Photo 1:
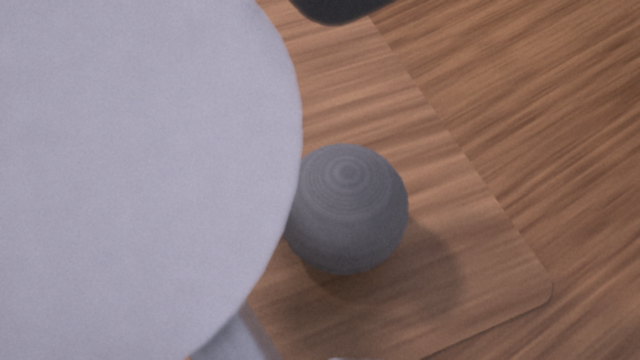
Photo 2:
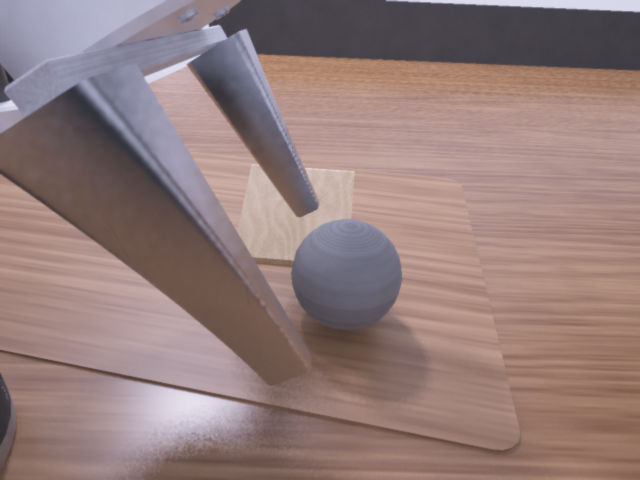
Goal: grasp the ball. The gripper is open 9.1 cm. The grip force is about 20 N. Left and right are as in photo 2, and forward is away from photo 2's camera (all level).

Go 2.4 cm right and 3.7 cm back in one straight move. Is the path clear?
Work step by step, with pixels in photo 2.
Path of the gripper's tip: (302, 268) to (381, 342)
Height above the table: 2.8 cm to 2.8 cm
After 2.2 cm, a finger hits the ball at (334, 234).
Answer: No.
